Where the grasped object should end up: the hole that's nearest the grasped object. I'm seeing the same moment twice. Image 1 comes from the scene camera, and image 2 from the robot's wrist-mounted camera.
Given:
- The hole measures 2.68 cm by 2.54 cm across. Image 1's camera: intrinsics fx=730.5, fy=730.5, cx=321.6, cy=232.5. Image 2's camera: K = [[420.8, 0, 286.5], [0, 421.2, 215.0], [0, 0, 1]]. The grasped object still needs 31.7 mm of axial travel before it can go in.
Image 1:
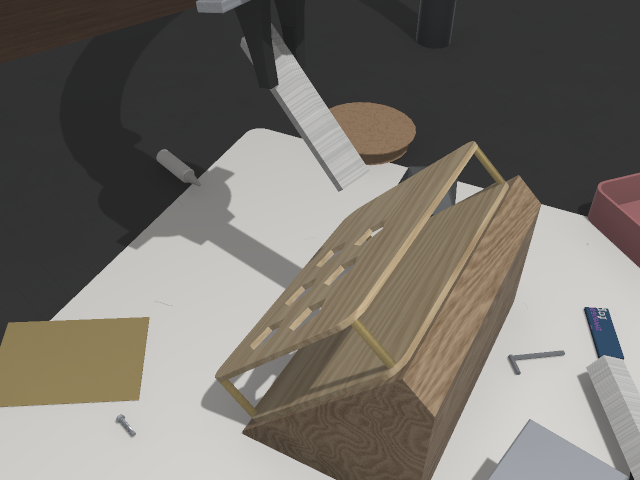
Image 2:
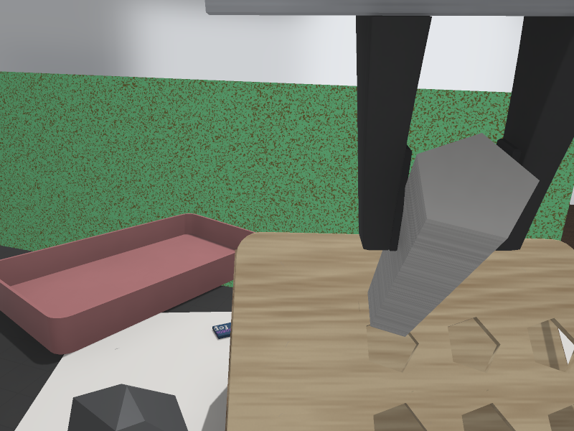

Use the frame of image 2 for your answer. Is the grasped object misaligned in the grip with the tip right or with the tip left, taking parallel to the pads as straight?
right

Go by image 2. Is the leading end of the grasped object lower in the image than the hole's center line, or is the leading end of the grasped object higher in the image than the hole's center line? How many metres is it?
0.0096 m higher

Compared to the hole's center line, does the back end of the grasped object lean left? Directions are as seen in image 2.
yes

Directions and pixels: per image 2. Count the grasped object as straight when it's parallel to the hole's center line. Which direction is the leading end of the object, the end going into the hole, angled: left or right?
right
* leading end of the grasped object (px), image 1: [353, 181]
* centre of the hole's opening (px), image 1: [370, 233]
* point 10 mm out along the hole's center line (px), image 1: [360, 220]
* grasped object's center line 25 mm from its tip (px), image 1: [331, 147]
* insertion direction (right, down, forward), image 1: [0.64, 0.75, 0.16]
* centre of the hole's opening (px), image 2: [390, 343]
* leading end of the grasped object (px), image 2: [392, 308]
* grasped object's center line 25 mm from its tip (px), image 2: [402, 293]
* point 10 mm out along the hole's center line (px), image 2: [396, 340]
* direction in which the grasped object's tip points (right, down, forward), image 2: [0.08, 0.43, 0.90]
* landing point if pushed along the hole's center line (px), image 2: [373, 323]
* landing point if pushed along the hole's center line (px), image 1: [385, 220]
